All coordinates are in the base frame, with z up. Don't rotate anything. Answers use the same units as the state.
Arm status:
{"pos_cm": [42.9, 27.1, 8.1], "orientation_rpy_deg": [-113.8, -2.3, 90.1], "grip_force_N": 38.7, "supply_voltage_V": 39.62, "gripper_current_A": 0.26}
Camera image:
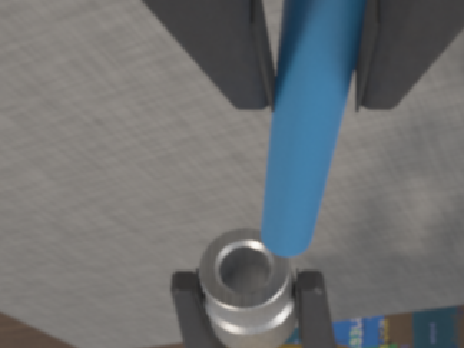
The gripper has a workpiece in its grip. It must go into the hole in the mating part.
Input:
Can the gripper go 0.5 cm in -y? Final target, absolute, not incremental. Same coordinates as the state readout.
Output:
[42.9, 26.6, 8.1]
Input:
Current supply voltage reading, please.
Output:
39.62 V
